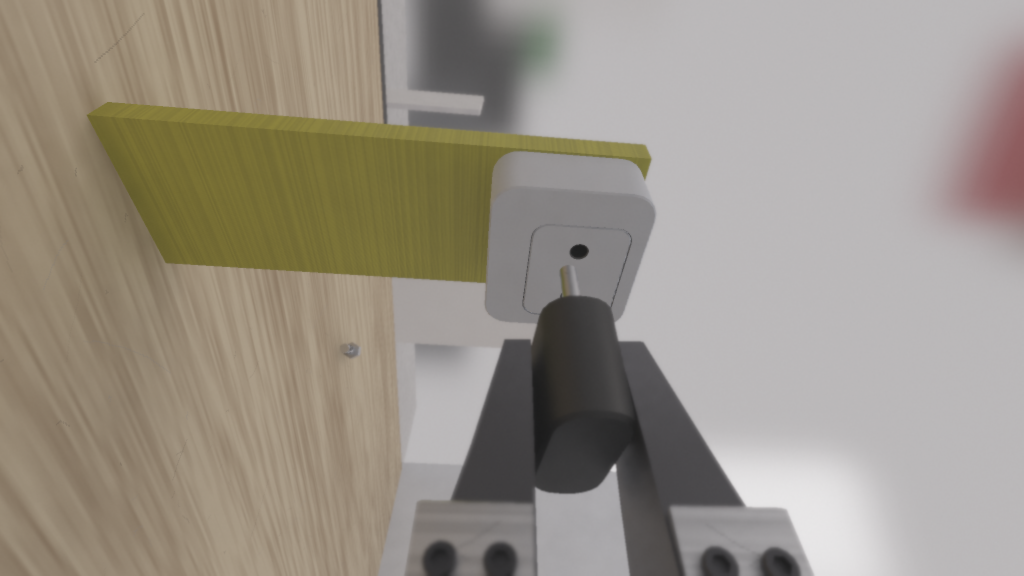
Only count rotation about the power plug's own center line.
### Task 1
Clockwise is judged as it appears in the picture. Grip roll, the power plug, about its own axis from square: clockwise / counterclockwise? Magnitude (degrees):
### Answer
Clockwise, 7.6 deg
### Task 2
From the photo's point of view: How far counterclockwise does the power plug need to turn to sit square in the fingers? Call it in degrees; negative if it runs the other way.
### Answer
7.6
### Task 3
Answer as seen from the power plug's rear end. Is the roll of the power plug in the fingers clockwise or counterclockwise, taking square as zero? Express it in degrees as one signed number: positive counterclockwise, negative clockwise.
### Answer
-7.6
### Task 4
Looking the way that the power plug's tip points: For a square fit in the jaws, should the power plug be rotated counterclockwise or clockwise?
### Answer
Counterclockwise
